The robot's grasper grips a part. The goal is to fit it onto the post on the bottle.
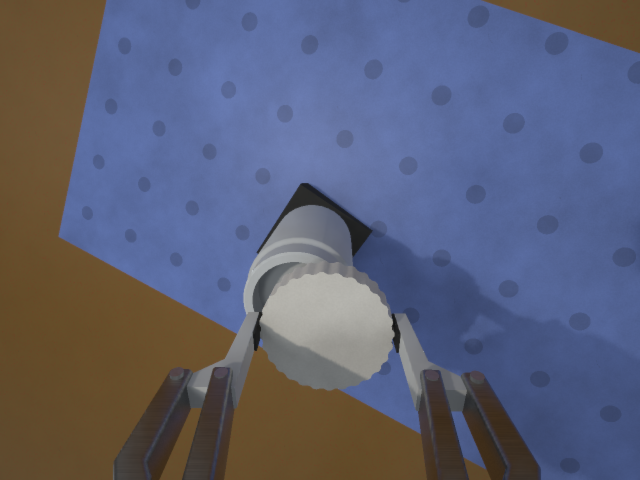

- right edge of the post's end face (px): (347, 312)
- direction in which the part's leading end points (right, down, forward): [0.08, -0.31, 0.95]
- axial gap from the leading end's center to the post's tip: 10.1 mm
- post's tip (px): (296, 303)
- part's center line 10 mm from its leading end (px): (326, 331)
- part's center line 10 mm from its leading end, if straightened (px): (326, 331)
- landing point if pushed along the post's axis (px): (328, 309)
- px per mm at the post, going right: 2.0
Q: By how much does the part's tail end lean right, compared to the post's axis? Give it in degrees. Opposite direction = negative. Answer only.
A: -2
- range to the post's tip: 17.5 cm
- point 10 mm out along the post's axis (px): (293, 313)
